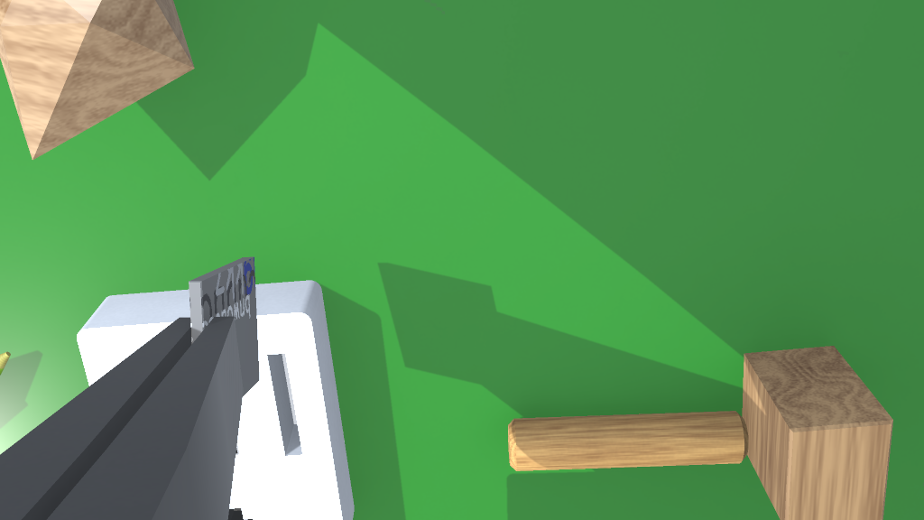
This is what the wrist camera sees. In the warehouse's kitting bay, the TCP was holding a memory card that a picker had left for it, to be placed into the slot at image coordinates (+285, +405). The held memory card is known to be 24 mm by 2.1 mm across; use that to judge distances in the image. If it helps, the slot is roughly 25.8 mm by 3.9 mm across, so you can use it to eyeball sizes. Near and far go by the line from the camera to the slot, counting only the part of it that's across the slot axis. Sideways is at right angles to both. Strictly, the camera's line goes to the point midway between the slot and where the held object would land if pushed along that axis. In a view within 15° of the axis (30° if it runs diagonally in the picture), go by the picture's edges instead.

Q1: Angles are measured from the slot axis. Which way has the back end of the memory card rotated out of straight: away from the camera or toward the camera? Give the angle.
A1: Toward the camera, 14°
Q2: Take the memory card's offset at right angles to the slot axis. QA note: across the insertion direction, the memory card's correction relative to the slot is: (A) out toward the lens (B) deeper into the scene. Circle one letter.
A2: B
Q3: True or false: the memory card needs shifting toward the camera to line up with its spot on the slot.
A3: False
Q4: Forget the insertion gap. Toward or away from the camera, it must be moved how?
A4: Away from the camera
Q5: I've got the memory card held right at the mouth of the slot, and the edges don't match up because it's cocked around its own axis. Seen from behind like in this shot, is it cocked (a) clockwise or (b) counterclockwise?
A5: a
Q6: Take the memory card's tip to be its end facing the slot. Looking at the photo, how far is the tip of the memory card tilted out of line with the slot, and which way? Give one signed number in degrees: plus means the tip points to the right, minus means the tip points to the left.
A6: 8°
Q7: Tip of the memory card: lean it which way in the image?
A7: Left
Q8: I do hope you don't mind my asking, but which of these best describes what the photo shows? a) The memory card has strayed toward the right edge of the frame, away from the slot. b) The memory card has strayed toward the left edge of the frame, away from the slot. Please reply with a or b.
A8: b
